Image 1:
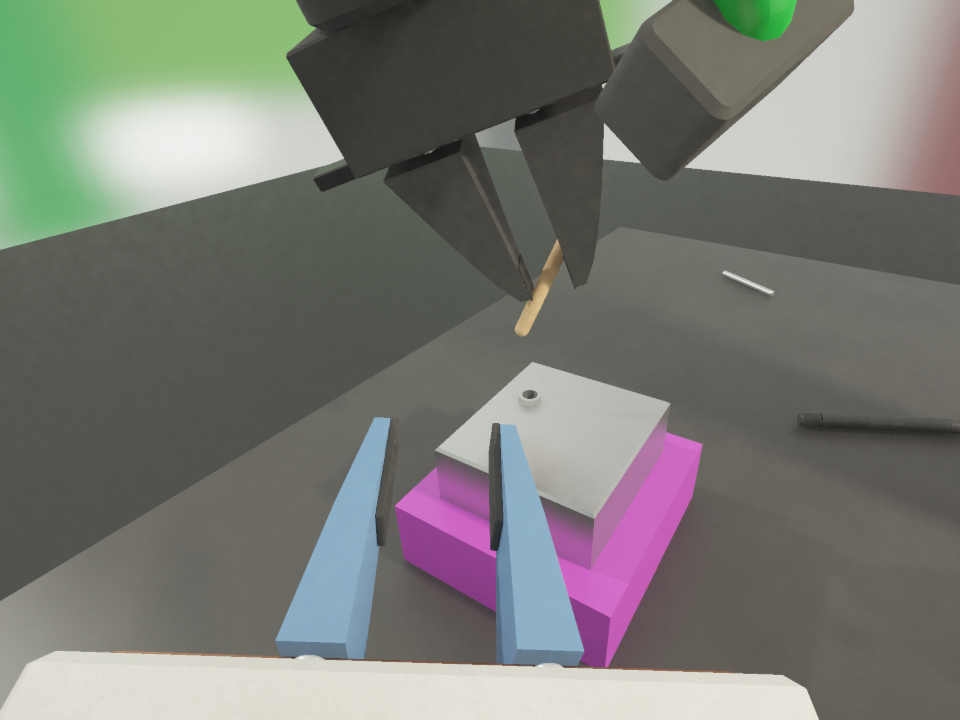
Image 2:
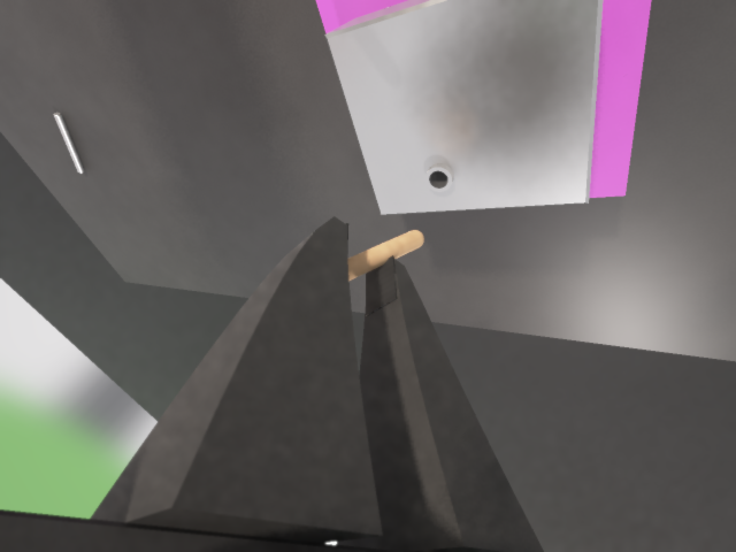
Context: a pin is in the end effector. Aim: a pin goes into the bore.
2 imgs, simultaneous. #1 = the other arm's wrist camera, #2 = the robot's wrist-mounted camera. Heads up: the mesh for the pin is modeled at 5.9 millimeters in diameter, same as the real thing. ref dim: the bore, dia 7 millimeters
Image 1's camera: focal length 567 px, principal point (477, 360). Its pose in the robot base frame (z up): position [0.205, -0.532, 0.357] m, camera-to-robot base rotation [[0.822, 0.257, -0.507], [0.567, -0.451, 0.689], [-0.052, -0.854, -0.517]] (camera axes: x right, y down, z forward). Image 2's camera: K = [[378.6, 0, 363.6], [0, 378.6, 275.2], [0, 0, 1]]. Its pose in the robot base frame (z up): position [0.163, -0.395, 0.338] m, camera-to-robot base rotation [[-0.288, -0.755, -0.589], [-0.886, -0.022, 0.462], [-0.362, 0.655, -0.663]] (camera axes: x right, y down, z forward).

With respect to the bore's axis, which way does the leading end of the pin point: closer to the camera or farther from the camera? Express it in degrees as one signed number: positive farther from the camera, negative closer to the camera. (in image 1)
-15
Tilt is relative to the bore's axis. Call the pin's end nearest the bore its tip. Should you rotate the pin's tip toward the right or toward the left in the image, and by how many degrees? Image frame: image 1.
Toward the right, 26°
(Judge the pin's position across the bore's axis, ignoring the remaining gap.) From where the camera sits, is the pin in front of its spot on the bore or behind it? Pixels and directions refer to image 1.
behind
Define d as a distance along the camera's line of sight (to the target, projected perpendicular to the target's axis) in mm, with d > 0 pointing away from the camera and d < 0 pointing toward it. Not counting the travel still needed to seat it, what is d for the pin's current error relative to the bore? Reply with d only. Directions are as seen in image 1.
2
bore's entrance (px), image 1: (529, 394)
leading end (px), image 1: (519, 335)
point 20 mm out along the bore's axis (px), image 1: (529, 355)
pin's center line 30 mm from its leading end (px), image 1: (551, 269)
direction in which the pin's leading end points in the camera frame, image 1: [-0.41, 0.87, 0.28]
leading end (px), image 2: (421, 236)
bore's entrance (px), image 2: (438, 179)
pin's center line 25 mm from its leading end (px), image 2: (360, 264)
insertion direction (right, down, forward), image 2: [0.36, -0.66, 0.66]
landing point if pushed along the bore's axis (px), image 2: (441, 191)
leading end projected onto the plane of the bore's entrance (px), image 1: (520, 391)
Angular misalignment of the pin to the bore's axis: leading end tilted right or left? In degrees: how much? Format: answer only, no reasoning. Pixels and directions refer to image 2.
right, 30°
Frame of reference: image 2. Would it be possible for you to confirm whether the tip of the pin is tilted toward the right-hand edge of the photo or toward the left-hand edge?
It is tilted toward the right-hand edge.
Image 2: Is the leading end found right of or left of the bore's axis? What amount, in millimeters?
right, 3 mm
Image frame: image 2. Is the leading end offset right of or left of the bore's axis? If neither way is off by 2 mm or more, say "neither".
right
